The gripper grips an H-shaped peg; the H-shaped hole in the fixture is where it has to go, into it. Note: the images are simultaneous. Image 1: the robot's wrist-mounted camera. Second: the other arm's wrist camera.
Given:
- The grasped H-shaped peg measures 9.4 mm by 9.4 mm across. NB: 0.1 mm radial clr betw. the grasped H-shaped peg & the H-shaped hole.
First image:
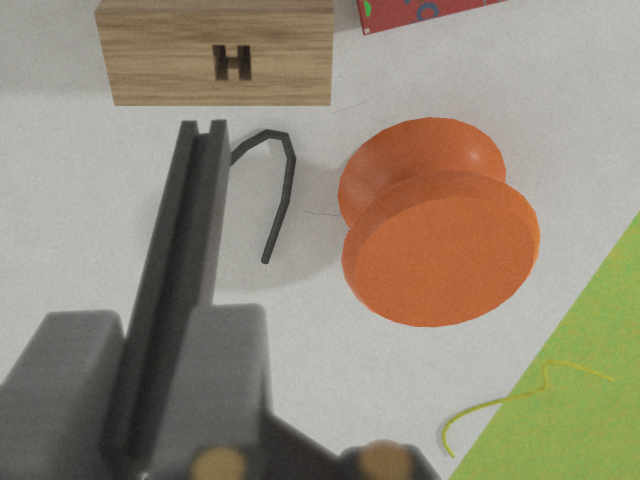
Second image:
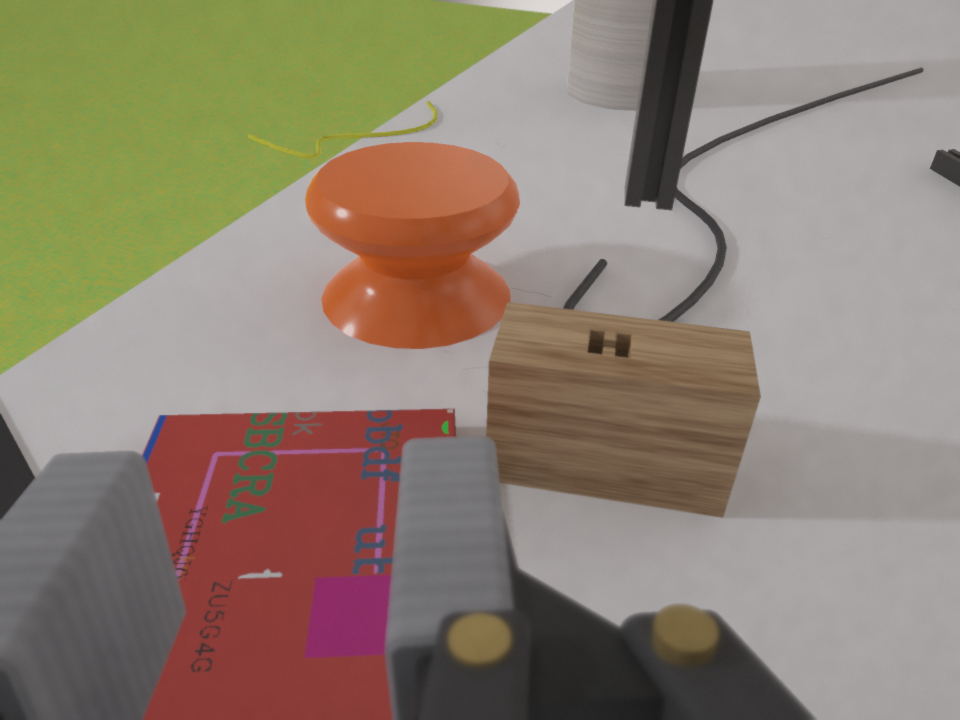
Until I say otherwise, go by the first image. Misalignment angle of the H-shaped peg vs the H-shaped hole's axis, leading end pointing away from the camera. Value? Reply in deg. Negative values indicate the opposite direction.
0

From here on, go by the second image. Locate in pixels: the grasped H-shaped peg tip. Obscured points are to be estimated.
(647, 198)

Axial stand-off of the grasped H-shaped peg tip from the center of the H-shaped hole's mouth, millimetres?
36 mm

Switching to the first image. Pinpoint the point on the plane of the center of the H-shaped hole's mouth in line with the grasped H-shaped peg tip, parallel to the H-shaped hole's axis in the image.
(220, 65)

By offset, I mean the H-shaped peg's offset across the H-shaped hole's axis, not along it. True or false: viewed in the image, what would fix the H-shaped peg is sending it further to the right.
True

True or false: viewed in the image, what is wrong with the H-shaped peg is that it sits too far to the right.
False

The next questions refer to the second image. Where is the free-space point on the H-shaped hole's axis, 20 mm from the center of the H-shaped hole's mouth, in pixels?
(621, 266)

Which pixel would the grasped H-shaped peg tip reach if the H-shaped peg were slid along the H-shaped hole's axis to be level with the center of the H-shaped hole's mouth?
(623, 342)

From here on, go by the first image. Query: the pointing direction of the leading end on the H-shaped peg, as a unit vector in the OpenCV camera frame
[-0.04, -0.66, 0.75]

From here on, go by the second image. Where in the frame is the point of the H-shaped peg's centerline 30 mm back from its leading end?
(674, 42)

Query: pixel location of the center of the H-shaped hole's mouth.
(610, 342)

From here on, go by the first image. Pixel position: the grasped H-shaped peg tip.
(207, 139)

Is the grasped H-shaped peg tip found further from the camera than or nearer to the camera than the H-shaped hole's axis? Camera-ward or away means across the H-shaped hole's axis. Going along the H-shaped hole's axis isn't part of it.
Further

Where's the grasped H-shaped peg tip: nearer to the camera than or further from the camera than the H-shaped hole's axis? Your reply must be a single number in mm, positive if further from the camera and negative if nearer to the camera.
1

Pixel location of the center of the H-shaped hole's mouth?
(232, 63)

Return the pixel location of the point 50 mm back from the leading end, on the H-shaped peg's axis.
(173, 315)

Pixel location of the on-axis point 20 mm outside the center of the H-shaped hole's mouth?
(226, 101)
